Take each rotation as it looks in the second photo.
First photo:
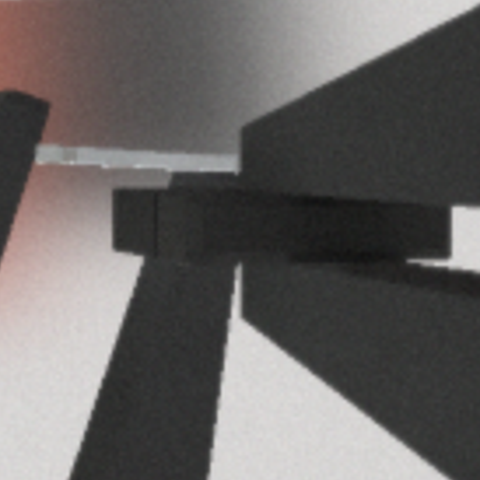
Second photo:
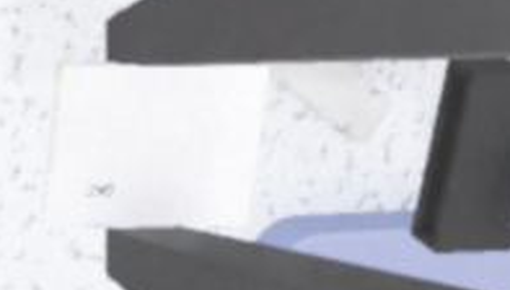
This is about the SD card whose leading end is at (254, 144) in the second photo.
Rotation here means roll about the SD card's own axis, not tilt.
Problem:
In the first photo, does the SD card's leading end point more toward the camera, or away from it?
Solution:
Toward
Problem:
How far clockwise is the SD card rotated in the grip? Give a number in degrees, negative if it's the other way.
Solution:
+16
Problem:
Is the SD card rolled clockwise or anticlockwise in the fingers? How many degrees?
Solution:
Clockwise, 16°
